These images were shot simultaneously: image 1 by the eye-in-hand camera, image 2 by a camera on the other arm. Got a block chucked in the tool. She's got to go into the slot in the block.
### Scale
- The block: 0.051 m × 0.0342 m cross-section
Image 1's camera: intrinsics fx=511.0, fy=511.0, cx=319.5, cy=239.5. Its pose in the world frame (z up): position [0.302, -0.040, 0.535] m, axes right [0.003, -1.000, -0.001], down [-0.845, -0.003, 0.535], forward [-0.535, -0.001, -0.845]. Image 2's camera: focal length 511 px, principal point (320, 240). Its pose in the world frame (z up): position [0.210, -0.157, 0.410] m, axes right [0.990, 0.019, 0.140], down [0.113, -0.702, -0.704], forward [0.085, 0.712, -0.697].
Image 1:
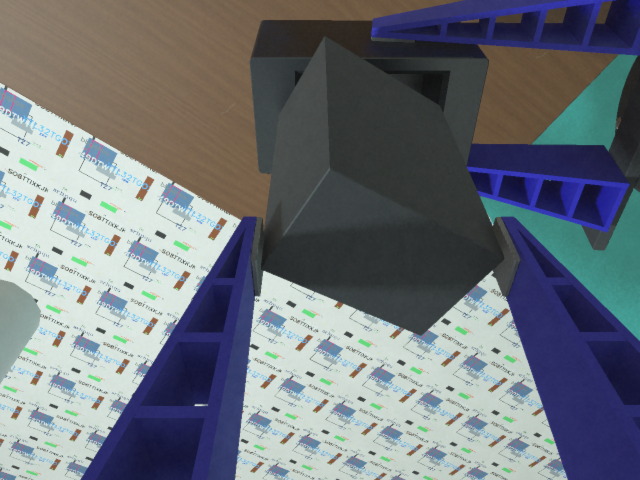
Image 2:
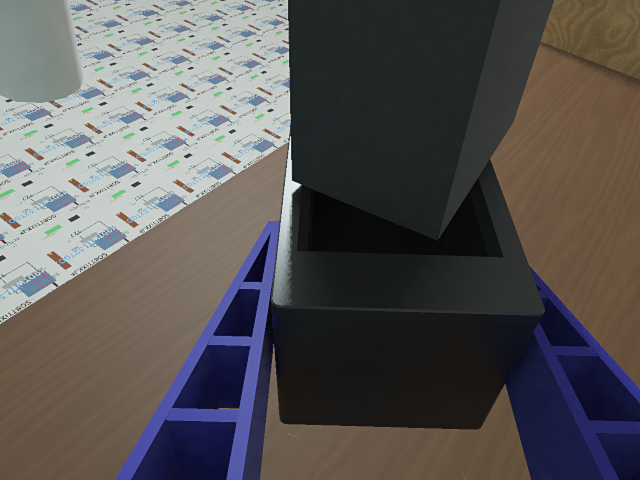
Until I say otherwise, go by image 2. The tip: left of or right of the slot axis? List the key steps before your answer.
Tip at (411, 150), slot at (389, 165)
Gap along the axis ≈ 1.5 mm
Pushed straight in, it lands at (410, 155)
Its miss has a component of 19.1 px right
Scale that way ≈ 4.25 px/mm
Offset = 19.1 / 4.25 = 4.5 mm
=> Right

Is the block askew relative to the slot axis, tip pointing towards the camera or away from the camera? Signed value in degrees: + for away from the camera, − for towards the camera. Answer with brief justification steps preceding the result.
Tip at (411, 150)
30 mm back along its center line: (433, 23)
If it were straight, that would be at (433, 23)
The difference has a component of 0.0 px towards the camera
At about 2.02 px/mm, that's 0.0 / 2.02 = 0.0 mm
Its rear end leans asin(0.0 / 30) = 0° that way
=> 0

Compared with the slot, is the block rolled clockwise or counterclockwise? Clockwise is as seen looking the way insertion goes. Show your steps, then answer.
Across its tip, its midline runs from (348, 128) to (480, 174)
Matched to the slot, that would run from (339, 148) to (482, 152)
So it's rolled about 30° clockwise
=> Clockwise

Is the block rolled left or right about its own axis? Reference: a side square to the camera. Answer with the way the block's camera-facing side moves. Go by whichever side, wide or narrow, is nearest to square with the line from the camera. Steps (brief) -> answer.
Across its tip, its midline runs from (348, 128) to (480, 174)
Square to the camera, that would run from (340, 139) to (484, 161)
So it's rolled about 19° left
=> Left

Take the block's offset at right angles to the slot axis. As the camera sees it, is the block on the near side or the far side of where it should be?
the far side

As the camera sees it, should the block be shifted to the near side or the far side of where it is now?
the near side

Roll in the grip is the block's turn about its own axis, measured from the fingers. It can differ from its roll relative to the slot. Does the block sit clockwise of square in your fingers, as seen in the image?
Yes

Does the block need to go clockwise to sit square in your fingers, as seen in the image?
No
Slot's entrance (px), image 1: (369, 121)
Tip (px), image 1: (359, 110)
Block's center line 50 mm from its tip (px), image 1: (369, 180)
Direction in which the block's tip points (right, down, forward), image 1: [-0.01, -0.63, 0.78]
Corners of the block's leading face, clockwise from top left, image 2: (291, 181), (392, 86), (513, 123), (437, 241)
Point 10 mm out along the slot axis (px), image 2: (394, 129)
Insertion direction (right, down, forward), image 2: [-0.02, 0.71, 0.71]
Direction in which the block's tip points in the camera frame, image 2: [-0.02, 0.71, 0.71]
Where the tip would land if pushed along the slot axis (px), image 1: (358, 108)

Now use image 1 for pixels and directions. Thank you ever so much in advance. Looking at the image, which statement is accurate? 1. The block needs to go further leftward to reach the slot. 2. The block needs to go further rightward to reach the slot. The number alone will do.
2
